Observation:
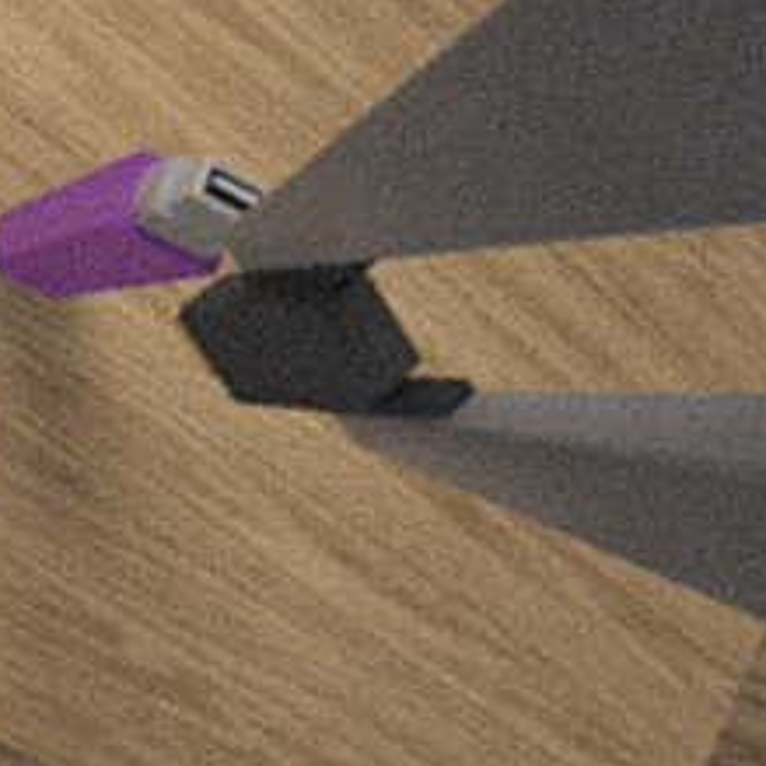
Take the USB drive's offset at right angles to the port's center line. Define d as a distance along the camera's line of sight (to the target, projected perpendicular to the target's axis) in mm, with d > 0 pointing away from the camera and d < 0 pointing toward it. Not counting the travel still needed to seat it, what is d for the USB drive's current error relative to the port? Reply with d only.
-15.6

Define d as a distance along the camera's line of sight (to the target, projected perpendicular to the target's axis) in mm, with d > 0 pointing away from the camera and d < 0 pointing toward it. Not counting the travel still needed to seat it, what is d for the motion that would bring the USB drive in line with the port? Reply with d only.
15.6

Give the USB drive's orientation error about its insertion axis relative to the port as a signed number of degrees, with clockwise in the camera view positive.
30°

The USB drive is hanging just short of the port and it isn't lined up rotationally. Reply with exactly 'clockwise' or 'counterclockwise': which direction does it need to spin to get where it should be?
counterclockwise

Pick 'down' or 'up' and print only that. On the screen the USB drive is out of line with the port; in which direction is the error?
down

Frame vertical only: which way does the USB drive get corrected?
Toward the top
